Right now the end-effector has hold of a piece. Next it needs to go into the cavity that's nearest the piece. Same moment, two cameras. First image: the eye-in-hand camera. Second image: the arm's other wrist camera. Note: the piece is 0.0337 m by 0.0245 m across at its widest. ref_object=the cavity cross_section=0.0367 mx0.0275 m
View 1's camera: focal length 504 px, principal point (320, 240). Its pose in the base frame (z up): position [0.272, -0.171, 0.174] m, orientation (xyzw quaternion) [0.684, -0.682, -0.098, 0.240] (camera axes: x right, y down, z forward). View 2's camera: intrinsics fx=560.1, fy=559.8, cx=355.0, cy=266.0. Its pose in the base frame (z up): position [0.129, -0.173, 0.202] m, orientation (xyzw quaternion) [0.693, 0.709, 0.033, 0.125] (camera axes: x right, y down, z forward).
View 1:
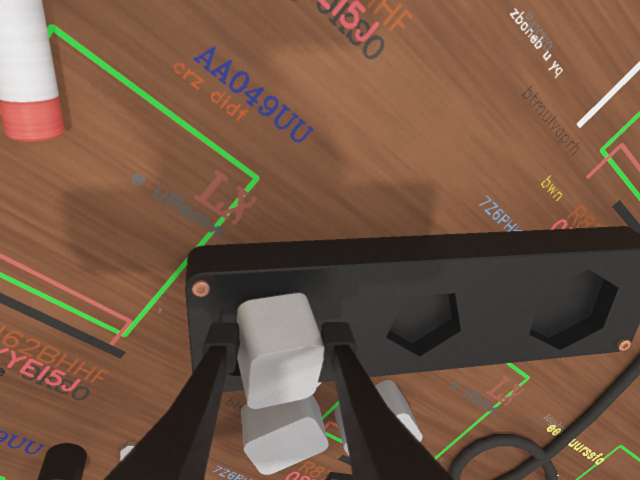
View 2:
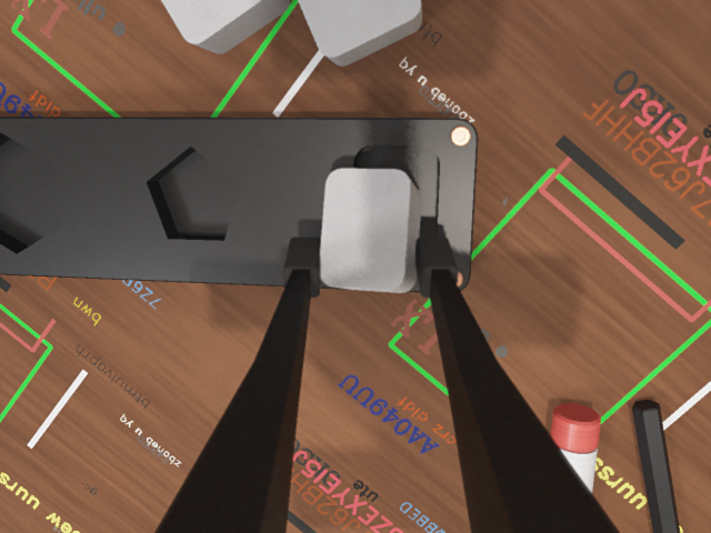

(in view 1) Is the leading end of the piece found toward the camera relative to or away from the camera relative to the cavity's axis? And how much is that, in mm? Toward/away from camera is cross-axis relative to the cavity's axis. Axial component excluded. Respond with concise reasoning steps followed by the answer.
Leading end at (270, 326), cavity at (257, 337)
Gap along the axis ≈ 7.1 mm
Pushed straight in, it lands at (268, 314)
Its miss has a component of 20.5 px toward the camera
Scale that way ≈ 2.13 px/mm
Offset = 20.5 / 2.13 = 9.6 mm
Answer: 9.6 mm toward
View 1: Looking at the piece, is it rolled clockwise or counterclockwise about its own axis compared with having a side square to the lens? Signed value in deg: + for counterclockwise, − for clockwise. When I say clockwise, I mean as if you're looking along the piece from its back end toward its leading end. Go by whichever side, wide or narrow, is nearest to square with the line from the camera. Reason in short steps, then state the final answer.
Across its leading end, its midline runs from (236, 331) to (302, 320)
Square to the camera, that would run from (237, 336) to (302, 316)
So it's rolled about 13° clockwise
Answer: -13
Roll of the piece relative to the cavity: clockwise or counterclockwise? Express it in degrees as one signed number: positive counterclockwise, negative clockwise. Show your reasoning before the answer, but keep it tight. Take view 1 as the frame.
Across its leading end, its midline runs from (236, 331) to (302, 320)
Matched to the cavity, that would run from (236, 332) to (303, 320)
So it's rolled about 1° clockwise
Answer: -1
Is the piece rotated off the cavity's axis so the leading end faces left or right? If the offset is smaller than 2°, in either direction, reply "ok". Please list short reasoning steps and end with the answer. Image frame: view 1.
Leading end at (270, 326)
20 mm back along its center line: (284, 374)
If it were straight, that would be at (277, 363)
The difference has a component of 5.7 px right
At about 3.05 px/mm, that's 5.7 / 3.05 = 1.9 mm
Its back end leans asin(1.9 / 20) = 5° that way, so its leading end points left
Answer: Left
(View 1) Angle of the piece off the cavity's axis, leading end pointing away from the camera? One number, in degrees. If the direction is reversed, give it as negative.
-18
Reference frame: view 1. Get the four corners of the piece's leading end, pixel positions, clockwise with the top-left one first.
(237, 301), (308, 291), (298, 346), (235, 358)
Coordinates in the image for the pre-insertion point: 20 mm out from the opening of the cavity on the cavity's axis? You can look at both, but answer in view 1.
(262, 373)
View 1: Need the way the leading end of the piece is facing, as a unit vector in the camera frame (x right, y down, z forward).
[-0.30, -0.69, 0.66]
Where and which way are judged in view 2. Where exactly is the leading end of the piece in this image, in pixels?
(380, 238)
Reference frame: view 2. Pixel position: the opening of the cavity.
(395, 203)
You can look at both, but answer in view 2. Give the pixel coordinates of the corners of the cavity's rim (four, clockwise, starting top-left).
(353, 144), (440, 145), (436, 260), (352, 257)
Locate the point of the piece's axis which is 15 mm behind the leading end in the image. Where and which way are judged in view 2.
(369, 231)
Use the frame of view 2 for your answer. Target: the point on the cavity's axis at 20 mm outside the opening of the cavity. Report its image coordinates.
(391, 211)
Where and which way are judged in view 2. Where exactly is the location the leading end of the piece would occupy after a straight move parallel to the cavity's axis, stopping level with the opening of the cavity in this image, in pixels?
(382, 234)
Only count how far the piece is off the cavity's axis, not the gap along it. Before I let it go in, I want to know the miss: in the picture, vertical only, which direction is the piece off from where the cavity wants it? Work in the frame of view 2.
Down
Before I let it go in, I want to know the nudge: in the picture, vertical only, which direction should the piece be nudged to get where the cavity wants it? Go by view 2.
Up
